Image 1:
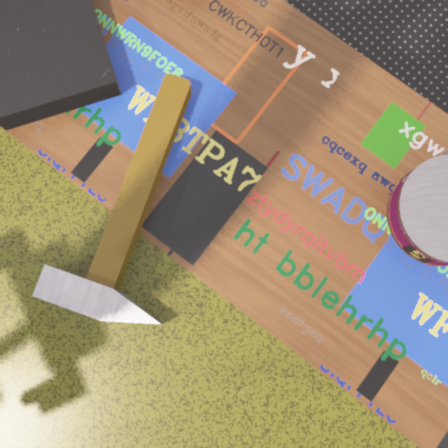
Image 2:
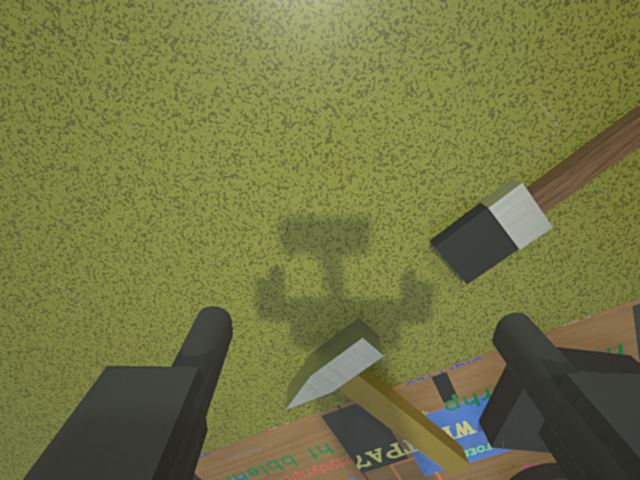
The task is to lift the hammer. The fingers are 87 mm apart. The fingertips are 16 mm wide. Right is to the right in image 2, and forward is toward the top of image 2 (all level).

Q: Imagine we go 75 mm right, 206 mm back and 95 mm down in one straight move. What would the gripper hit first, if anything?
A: Nothing
